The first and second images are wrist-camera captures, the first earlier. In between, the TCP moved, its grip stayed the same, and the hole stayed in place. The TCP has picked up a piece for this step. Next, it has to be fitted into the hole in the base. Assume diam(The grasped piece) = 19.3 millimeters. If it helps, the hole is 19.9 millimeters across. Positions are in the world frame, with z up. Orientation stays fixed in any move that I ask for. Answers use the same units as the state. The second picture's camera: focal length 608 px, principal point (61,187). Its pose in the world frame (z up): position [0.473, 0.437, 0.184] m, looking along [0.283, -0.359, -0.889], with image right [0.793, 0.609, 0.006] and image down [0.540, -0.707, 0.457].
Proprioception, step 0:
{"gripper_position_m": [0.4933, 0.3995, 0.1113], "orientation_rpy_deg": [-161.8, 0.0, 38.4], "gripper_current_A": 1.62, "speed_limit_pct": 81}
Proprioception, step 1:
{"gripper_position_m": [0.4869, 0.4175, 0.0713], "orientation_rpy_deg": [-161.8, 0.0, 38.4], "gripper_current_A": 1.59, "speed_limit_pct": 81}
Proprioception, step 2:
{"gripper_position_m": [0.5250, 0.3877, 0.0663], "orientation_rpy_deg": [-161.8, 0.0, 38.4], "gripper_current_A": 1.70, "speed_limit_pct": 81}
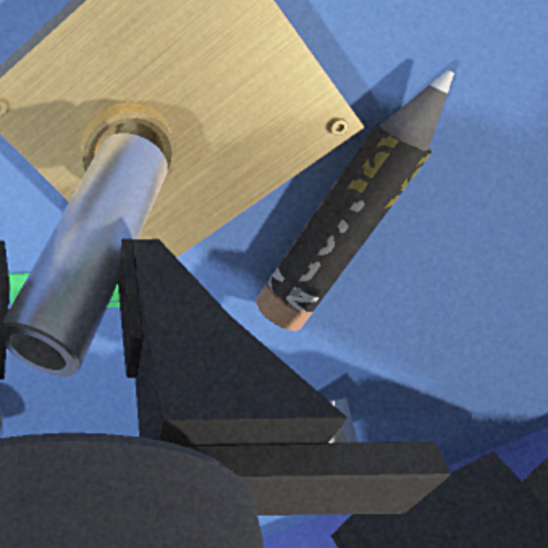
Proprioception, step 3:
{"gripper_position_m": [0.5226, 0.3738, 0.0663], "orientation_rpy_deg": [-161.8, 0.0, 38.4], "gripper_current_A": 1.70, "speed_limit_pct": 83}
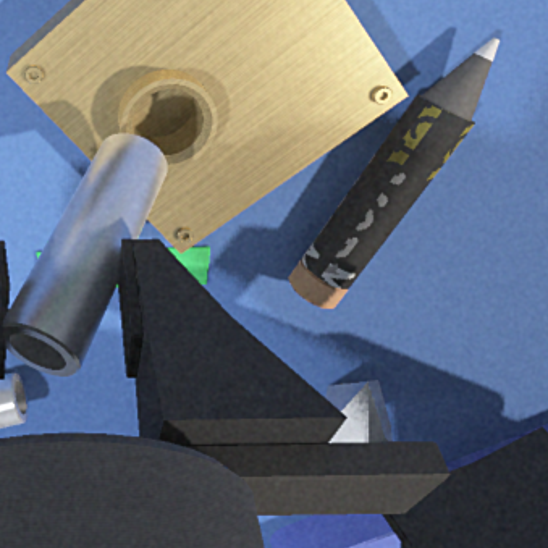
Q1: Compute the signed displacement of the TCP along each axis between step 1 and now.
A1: [0.0357, -0.0437, -0.0050]
